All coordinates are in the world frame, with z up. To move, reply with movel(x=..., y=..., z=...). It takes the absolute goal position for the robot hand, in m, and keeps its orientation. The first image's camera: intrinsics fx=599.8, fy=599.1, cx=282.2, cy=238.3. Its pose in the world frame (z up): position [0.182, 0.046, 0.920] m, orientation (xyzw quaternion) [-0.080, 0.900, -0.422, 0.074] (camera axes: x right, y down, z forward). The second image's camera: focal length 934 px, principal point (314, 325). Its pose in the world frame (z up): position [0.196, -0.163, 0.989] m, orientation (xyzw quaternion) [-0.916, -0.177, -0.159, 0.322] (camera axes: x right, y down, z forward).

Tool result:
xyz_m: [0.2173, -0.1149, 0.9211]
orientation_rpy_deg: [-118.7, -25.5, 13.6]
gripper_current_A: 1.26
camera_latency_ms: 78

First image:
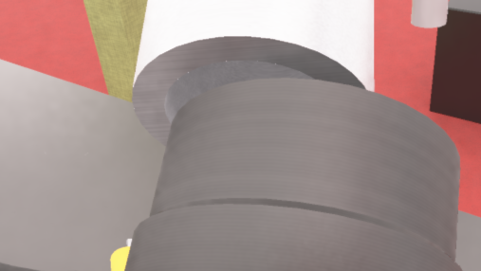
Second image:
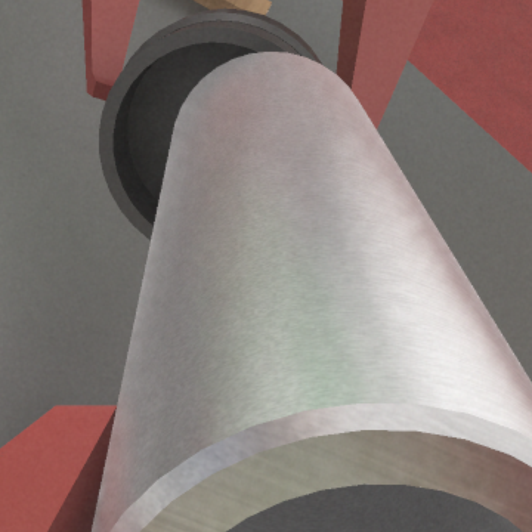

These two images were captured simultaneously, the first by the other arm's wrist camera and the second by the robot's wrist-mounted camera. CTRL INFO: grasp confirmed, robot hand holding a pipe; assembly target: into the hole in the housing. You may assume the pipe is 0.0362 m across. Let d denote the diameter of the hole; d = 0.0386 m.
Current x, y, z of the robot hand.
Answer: [0.2173, -0.1149, 0.9211]
